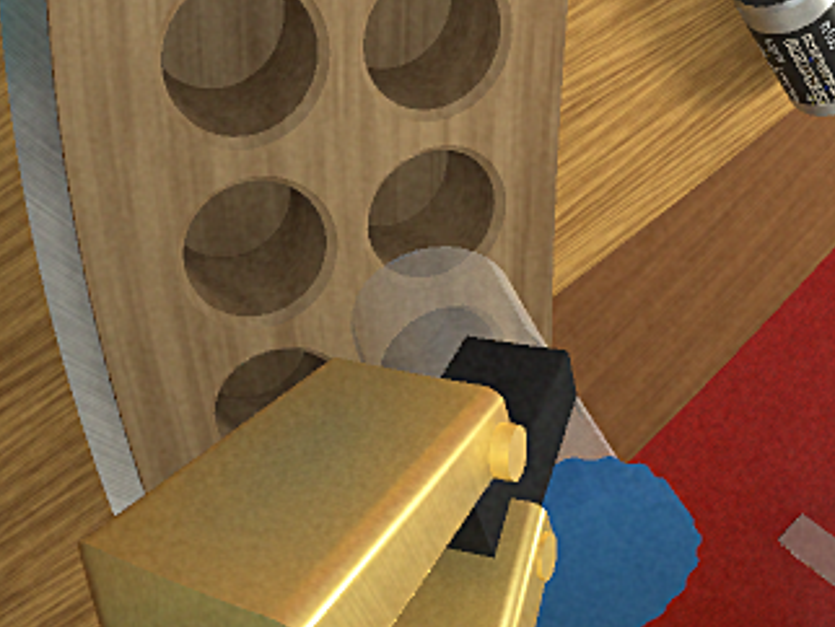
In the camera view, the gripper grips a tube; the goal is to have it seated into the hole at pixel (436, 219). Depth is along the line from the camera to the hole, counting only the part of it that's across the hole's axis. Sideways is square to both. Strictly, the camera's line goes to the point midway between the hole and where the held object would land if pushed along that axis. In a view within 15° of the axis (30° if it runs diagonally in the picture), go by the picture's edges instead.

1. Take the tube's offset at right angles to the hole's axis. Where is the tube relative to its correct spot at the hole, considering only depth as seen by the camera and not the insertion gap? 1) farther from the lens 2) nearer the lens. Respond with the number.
2
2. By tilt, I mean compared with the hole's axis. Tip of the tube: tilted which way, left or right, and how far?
11° to the right
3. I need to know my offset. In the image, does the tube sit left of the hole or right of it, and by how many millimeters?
Left of it, 11.1 mm
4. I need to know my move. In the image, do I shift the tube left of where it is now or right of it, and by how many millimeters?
Right of it, 11.1 mm
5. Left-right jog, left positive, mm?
-11.1 mm
